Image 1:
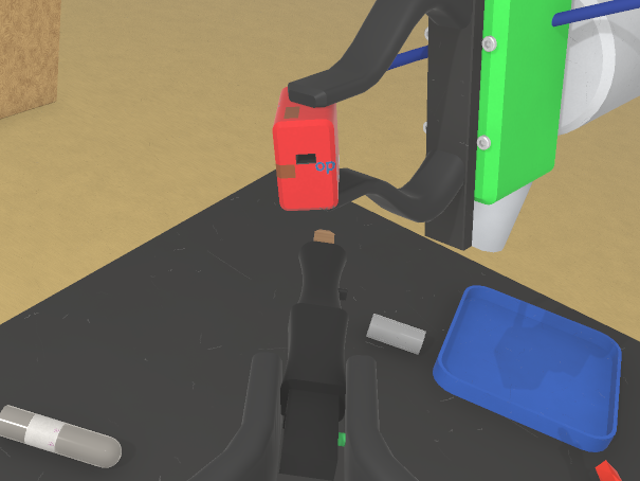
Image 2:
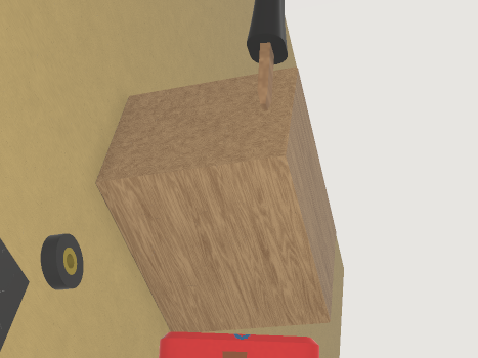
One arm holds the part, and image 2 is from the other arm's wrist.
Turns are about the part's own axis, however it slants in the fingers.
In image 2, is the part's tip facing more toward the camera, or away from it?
Toward

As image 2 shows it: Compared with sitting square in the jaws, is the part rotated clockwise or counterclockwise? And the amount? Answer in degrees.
Counterclockwise, 7.4°

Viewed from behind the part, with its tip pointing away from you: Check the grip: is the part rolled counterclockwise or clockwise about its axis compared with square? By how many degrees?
Clockwise, 7.4°
